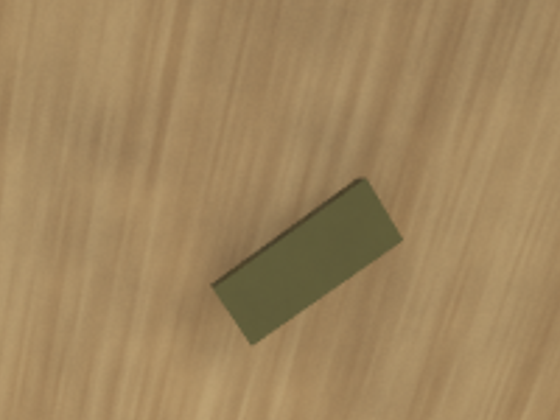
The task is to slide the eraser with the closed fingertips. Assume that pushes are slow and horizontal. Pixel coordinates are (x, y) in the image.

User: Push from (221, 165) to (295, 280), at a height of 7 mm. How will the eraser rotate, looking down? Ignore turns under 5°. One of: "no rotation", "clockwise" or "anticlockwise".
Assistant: anticlockwise
